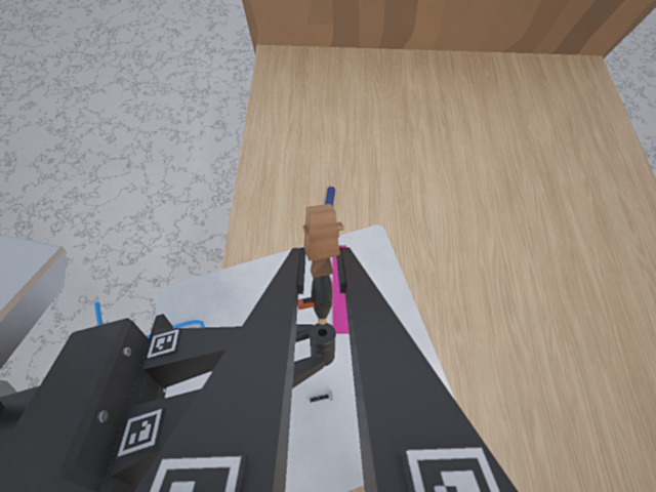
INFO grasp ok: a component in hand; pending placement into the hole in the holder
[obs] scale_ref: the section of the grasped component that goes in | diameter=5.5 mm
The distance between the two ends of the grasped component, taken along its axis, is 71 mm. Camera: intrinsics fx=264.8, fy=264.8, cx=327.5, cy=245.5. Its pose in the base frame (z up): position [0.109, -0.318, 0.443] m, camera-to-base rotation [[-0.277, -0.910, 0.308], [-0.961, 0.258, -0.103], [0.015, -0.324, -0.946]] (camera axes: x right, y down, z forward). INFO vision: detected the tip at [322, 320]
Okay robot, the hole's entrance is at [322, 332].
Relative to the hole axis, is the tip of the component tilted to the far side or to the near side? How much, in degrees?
0.0 degrees

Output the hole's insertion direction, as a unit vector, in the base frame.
[-0.56, 0.15, -0.81]

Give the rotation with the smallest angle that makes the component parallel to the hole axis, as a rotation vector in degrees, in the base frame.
[0, 0, 0]

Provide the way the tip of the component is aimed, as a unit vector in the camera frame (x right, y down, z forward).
[0.00, 0.81, 0.58]

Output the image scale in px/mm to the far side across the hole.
1.4

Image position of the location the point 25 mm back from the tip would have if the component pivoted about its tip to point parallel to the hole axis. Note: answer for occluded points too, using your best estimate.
[321, 289]

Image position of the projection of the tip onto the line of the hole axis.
[322, 320]

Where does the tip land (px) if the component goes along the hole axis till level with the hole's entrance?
[322, 332]
